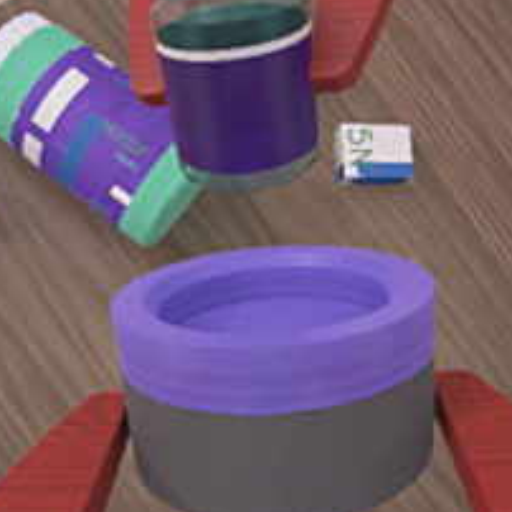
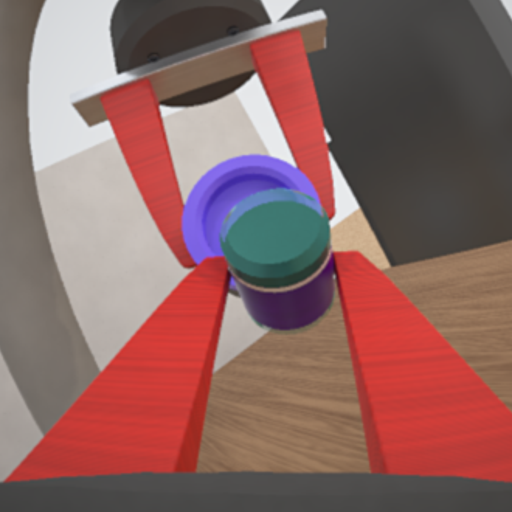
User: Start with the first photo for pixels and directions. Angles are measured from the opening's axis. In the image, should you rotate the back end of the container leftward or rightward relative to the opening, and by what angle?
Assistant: Rightward, 3°

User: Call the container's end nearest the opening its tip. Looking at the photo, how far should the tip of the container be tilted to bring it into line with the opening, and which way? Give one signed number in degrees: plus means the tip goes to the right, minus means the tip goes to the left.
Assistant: -3°

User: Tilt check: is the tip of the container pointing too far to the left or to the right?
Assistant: right

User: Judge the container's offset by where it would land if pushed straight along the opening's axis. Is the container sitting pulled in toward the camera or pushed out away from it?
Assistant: Pushed out away from the camera, 29.5 mm.

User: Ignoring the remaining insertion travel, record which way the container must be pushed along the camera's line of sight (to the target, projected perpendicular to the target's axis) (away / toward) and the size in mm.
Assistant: Toward, 29.5 mm

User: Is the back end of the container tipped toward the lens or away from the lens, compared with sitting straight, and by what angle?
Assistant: Toward the lens, 20°

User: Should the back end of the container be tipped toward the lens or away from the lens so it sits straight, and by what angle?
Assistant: Away from the lens, 20°

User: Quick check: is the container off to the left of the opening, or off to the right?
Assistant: It's off to the left.
